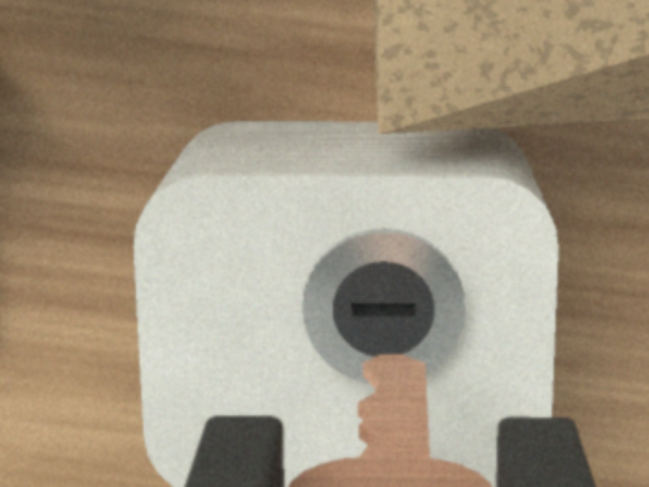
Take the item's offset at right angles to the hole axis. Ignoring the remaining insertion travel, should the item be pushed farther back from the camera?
No.
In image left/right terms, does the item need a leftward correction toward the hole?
Yes
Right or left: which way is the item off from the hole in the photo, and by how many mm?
Right, 1.2 mm
